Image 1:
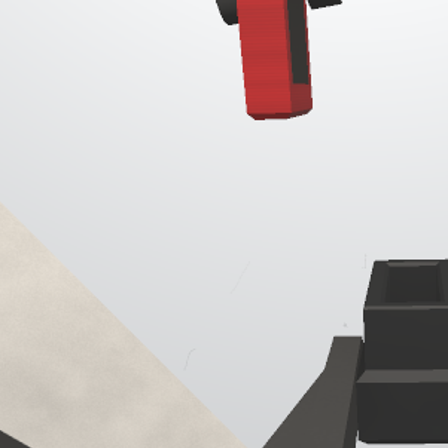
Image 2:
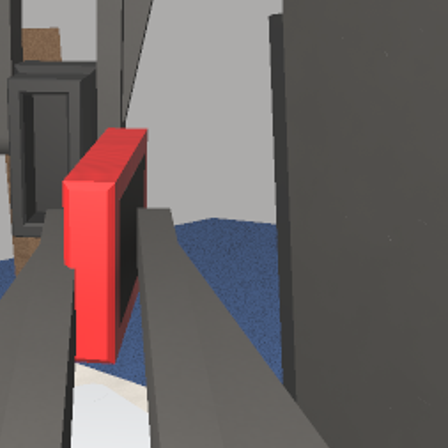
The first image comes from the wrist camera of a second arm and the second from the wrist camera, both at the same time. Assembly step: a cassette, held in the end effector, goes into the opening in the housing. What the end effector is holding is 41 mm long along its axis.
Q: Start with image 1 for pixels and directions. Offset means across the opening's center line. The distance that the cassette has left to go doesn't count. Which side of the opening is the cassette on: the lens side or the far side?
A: the far side
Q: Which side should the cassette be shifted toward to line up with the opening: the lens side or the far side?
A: the lens side
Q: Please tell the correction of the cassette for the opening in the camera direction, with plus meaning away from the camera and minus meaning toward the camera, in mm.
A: -1.9 mm
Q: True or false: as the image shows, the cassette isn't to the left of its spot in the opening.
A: False
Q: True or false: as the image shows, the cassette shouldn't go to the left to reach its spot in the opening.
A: True
